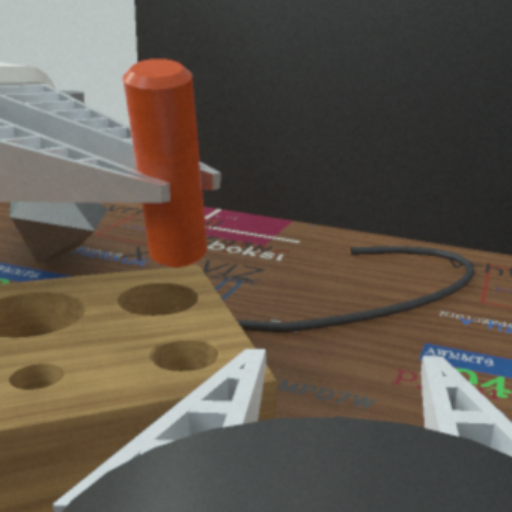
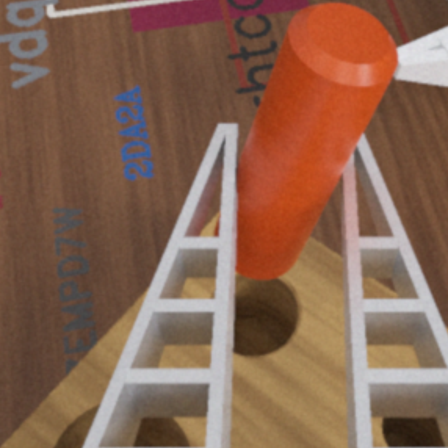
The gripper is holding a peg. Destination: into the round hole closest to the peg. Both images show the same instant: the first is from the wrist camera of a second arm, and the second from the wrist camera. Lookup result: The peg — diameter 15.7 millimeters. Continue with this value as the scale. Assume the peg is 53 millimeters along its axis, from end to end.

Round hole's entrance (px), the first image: [185, 353]
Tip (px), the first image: [179, 255]
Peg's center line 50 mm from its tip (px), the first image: [158, 80]
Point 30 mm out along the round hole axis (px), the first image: [182, 259]
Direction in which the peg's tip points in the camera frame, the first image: [-0.06, 0.79, 0.61]
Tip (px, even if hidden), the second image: [254, 247]
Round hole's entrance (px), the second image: [252, 311]
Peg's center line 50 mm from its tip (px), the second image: [341, 49]
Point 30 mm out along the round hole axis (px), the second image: [254, 242]
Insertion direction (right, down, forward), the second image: [-0.05, 0.57, 0.82]
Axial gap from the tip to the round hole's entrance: 30.9 mm
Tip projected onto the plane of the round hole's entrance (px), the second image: [252, 317]
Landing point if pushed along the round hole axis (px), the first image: [181, 352]
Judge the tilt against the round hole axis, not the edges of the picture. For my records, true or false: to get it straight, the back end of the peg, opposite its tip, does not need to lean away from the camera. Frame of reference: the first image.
False
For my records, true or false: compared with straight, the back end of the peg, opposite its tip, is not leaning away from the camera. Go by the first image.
True
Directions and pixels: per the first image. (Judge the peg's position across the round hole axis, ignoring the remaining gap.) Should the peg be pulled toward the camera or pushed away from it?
pulled
